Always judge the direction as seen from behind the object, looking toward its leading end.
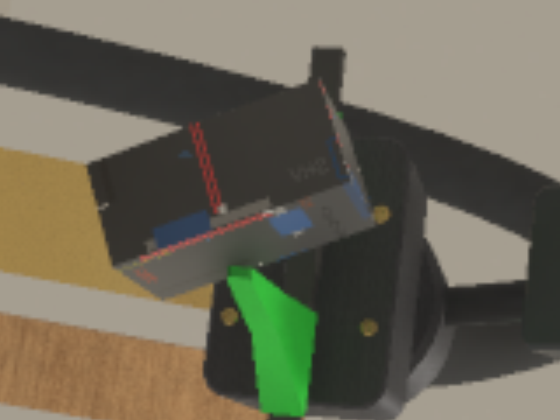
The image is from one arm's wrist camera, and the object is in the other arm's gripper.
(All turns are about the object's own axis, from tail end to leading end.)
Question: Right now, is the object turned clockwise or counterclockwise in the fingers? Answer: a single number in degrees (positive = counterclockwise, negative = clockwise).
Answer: -23.7
